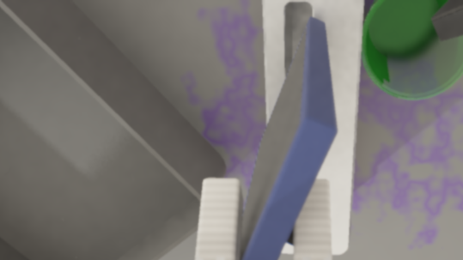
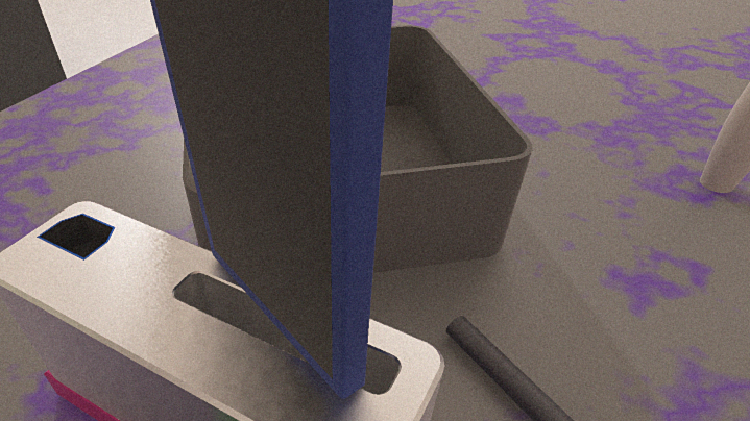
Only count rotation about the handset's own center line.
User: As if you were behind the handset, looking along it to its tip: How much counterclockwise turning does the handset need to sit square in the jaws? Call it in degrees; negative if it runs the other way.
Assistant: 22.2
